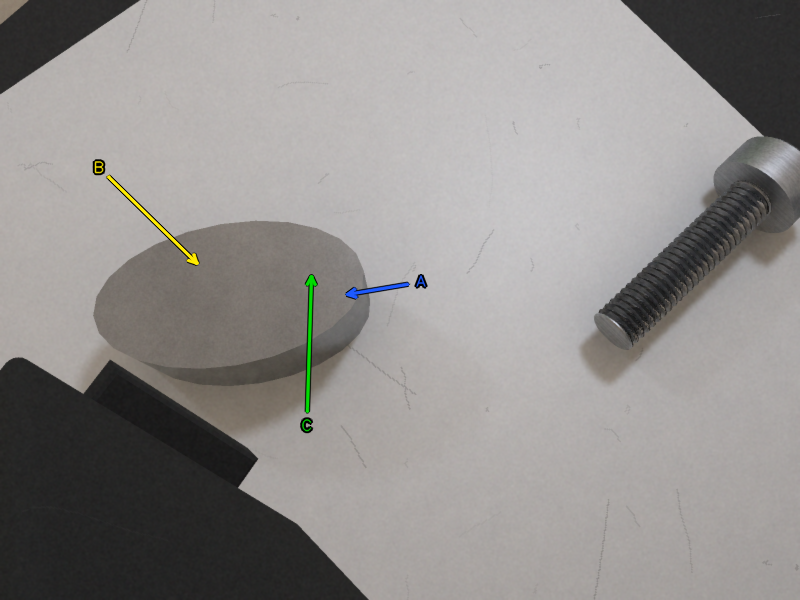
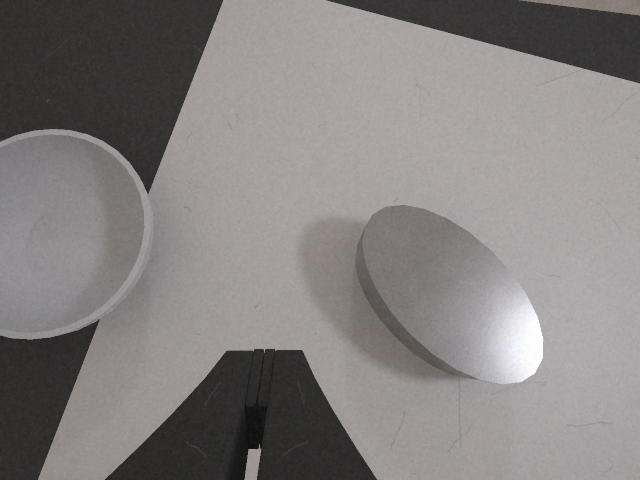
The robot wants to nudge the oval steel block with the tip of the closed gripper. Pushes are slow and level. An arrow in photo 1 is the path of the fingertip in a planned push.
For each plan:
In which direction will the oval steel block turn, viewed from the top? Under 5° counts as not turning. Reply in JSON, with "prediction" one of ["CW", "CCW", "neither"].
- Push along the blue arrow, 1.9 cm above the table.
{"prediction": "neither"}
